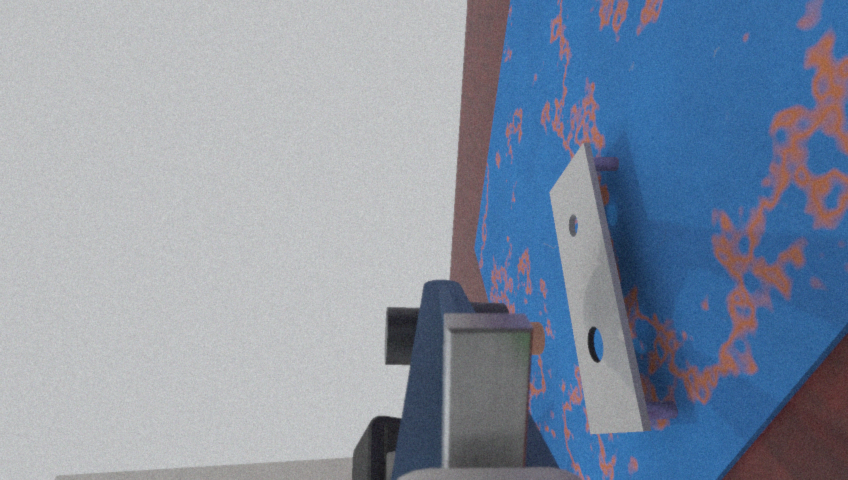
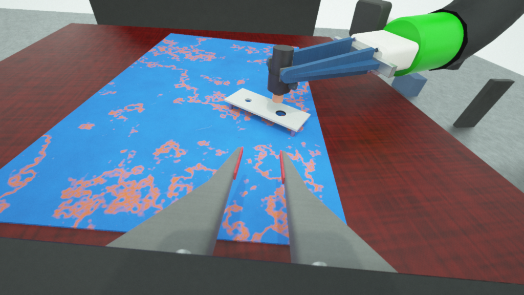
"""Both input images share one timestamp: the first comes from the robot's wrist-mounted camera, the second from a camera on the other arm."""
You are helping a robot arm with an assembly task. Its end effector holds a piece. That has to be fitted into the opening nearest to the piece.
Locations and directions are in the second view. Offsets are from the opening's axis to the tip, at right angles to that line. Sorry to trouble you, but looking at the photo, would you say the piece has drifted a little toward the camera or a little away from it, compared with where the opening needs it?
toward

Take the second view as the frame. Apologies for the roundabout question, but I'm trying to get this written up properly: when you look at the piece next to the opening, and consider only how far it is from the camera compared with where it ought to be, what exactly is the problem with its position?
It's too close to the camera

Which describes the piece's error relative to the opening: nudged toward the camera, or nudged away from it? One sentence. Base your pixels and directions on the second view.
It's nudged toward the camera.

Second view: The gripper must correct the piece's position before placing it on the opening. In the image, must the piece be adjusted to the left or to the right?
To the right

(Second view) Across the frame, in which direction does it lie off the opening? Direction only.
left

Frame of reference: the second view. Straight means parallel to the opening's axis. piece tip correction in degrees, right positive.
-2

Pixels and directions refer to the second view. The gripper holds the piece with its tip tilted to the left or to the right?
The tip is tilted to the right.

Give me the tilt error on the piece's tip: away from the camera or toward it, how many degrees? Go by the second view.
Toward the camera, 3°
